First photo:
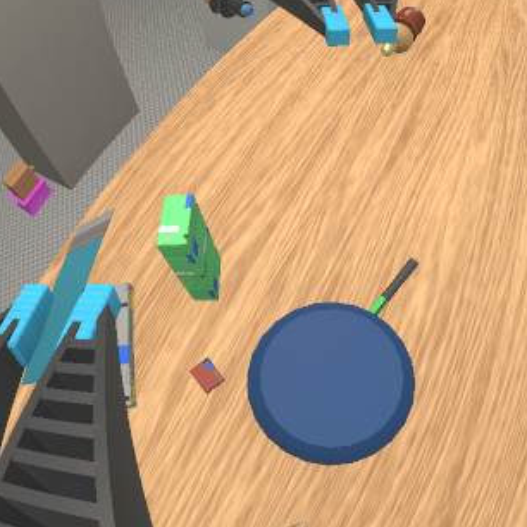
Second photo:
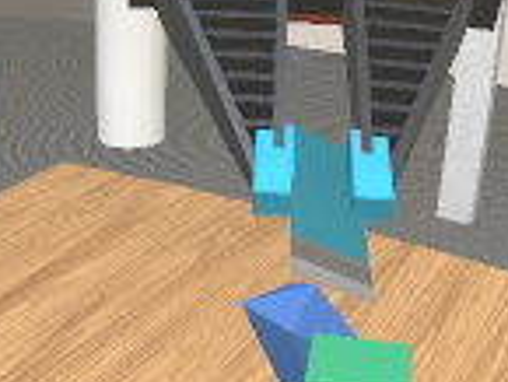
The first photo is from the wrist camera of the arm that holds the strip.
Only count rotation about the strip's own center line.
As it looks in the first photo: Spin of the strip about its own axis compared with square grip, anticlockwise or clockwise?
anticlockwise

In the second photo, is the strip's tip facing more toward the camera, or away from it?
toward

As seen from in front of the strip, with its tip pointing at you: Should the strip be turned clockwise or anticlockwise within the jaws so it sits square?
anticlockwise
